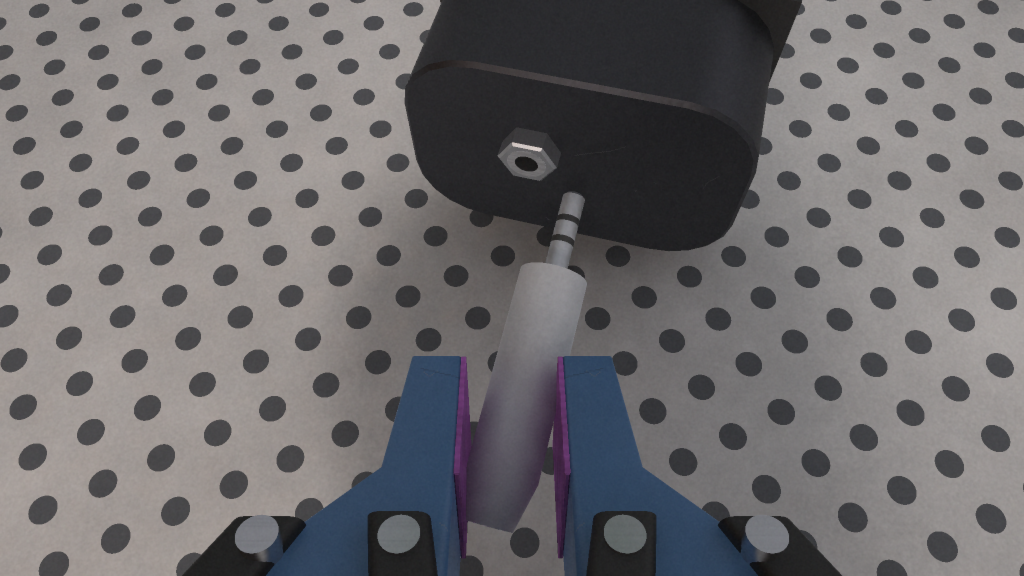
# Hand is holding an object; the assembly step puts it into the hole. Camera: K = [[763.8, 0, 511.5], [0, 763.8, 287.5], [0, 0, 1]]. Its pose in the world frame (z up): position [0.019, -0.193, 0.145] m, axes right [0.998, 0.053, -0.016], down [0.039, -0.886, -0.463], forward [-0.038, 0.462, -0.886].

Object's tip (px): (574,195)
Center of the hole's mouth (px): (526,163)
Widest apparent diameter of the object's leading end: 16 px
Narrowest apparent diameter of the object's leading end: 7 px
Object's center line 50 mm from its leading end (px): (491,518)
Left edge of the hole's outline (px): (514,160)
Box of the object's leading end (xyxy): [567, 191, 582, 198]
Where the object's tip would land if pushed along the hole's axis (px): (578,179)

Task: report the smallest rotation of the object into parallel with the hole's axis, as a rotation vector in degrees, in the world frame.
[-8, 2, 0]

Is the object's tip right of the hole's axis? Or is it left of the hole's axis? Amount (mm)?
Right, 8.6 mm

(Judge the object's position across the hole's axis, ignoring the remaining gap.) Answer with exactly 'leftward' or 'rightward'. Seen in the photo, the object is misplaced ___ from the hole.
rightward

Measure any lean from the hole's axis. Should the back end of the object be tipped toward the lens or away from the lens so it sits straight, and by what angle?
Toward the lens, 8°

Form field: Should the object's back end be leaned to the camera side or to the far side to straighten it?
The back end should be leaned 8° to the camera side.

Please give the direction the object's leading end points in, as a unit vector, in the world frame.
[0.20, 0.97, 0.15]

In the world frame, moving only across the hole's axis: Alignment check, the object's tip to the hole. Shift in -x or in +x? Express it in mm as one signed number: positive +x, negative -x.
-8.4

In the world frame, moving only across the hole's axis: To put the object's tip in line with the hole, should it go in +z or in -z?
+z
